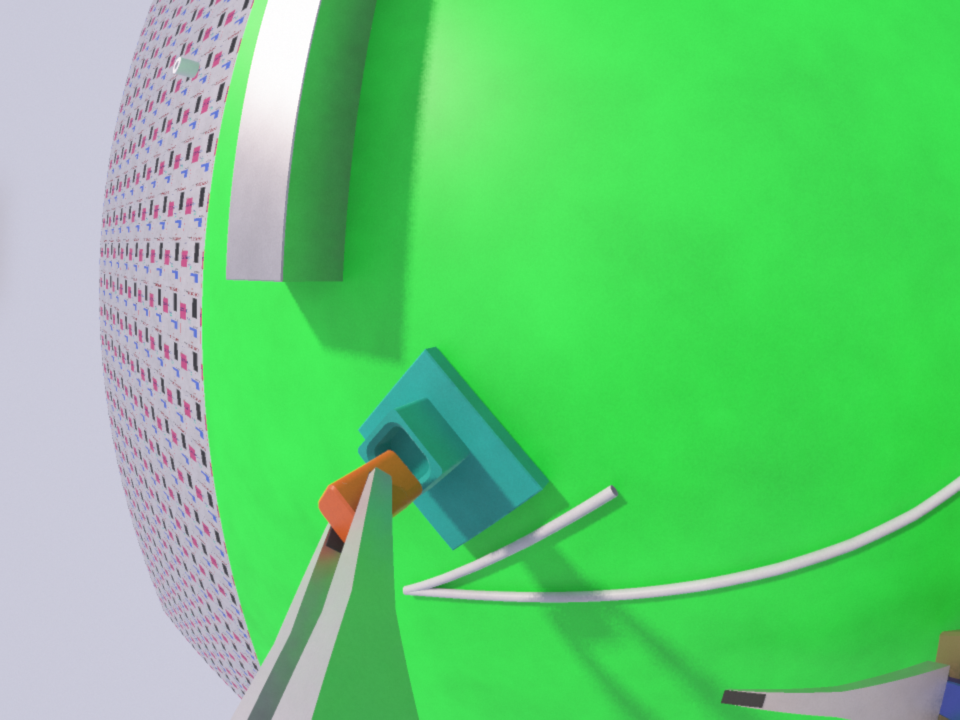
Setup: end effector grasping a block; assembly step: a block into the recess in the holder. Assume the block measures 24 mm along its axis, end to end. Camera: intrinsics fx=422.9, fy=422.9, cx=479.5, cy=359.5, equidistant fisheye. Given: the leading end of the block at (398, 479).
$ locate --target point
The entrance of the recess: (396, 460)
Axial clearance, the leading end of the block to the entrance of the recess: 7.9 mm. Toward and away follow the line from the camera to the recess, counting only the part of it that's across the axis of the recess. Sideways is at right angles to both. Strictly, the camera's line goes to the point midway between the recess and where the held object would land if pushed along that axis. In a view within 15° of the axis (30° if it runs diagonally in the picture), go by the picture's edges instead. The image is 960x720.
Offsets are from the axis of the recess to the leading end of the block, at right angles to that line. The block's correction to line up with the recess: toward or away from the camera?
Away
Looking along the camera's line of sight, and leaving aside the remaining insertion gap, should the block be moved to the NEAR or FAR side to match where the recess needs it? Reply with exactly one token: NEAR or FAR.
FAR
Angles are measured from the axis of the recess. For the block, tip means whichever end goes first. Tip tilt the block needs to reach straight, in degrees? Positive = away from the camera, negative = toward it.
+9°
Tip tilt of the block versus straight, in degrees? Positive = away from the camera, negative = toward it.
-9°
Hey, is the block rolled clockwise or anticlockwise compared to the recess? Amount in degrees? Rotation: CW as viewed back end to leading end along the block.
1° anticlockwise
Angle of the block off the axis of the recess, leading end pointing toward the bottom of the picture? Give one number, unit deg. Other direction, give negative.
-3
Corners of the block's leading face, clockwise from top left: (392, 449), (424, 487), (404, 507), (375, 471)
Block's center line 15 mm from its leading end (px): (363, 502)
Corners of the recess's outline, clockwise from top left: (394, 422), (430, 468), (399, 496), (367, 453)
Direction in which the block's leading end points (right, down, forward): [0.54, -0.26, 0.80]
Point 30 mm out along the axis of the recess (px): (331, 495)
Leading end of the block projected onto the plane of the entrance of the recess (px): (413, 470)
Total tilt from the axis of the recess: 9°
